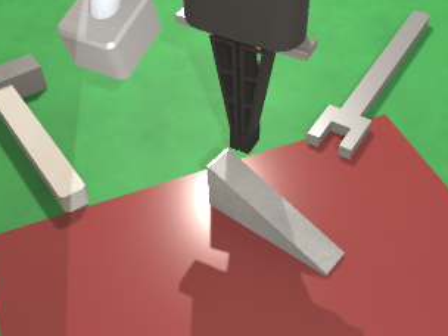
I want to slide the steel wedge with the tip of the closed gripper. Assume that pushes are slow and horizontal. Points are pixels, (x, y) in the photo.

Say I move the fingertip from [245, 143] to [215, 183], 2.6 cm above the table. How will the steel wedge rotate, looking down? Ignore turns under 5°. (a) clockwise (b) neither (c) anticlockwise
c
